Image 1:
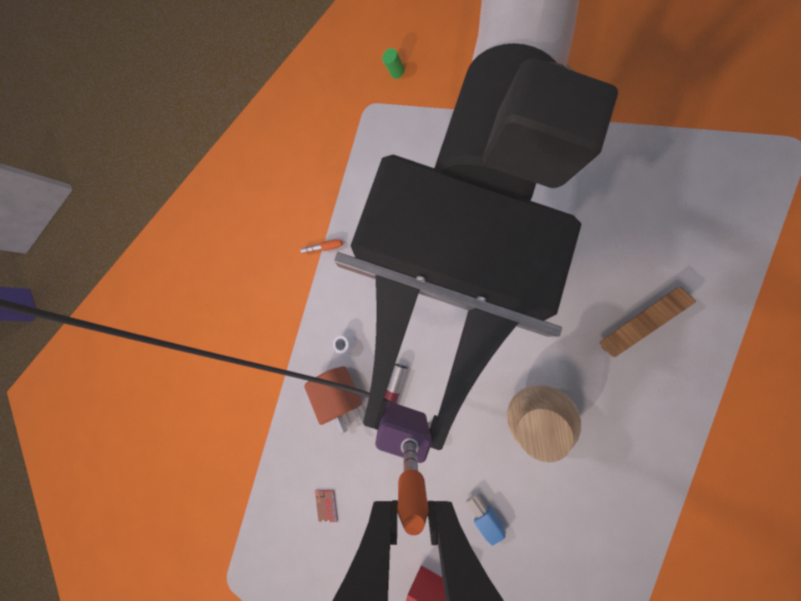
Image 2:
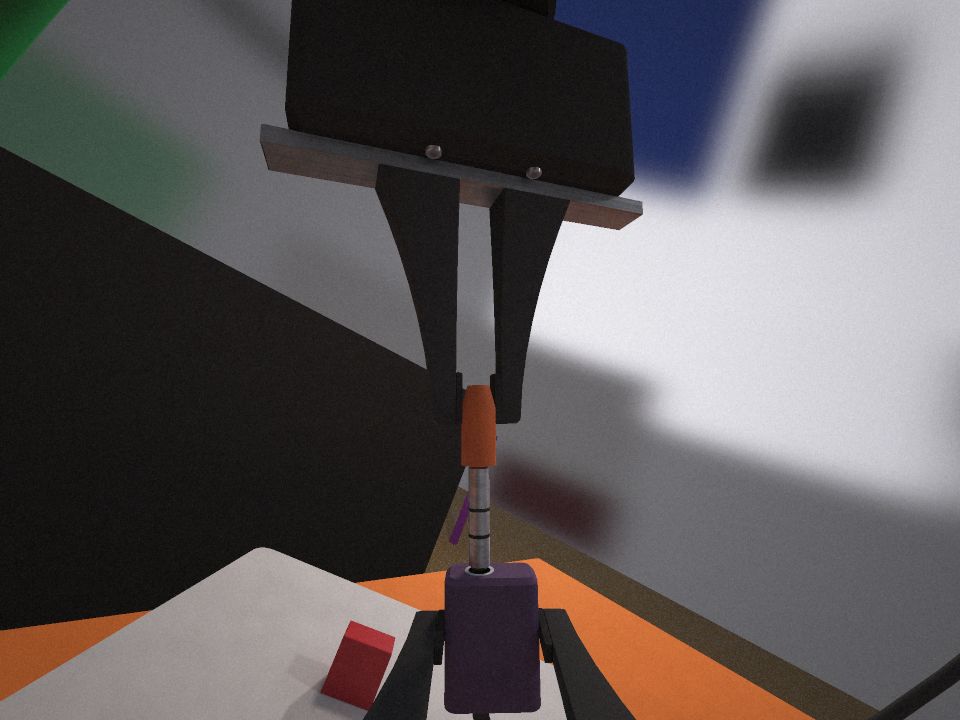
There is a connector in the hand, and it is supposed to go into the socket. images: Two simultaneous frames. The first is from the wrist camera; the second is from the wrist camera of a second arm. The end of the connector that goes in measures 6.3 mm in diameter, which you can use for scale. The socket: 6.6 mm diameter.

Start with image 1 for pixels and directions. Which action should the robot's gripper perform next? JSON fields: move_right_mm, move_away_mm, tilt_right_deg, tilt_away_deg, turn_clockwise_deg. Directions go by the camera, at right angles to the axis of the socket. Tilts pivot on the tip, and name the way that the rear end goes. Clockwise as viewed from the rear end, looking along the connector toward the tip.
{"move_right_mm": 0.0, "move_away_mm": 0.0, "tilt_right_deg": 0, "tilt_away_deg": 0, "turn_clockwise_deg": 0}
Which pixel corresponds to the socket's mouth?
[409, 446]
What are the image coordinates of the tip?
[409, 447]
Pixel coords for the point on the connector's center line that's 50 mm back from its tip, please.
[413, 516]
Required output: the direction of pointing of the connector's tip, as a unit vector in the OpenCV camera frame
[0.00, -0.02, 1.00]
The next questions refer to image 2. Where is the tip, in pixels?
[479, 567]
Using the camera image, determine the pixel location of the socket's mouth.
[479, 570]
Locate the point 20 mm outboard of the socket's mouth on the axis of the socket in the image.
[478, 500]
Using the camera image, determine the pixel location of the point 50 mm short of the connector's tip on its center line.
[478, 399]
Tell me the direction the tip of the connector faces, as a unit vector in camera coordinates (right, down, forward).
[0.01, 0.99, -0.13]
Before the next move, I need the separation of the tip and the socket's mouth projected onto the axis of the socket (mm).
0.7 mm
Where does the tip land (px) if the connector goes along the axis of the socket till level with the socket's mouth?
[479, 570]
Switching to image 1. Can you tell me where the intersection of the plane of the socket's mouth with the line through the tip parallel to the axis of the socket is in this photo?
[409, 446]
